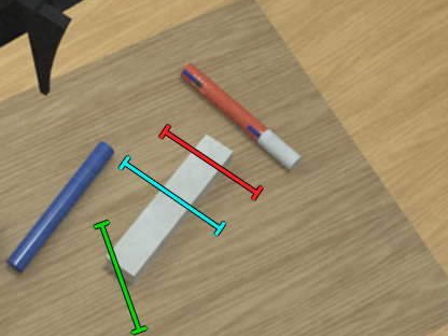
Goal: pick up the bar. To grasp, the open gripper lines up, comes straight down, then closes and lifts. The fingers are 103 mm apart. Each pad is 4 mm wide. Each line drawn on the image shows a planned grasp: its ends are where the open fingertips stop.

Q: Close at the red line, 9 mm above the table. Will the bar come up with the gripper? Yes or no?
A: Yes
